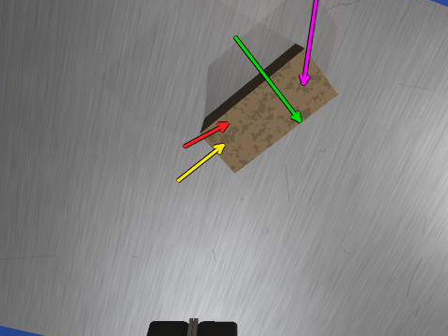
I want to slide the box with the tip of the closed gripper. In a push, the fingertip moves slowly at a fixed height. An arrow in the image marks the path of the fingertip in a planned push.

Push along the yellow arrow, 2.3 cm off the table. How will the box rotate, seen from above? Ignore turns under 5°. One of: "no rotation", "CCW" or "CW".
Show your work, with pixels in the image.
The push goes from (178, 180) to (223, 145).
In the image, it goes mostly right.
The center of mass is at (265, 107).
The push's line passes through the center of mass.
Pushing right, through the center of mass, slides it with almost no turn.
Answer: no rotation
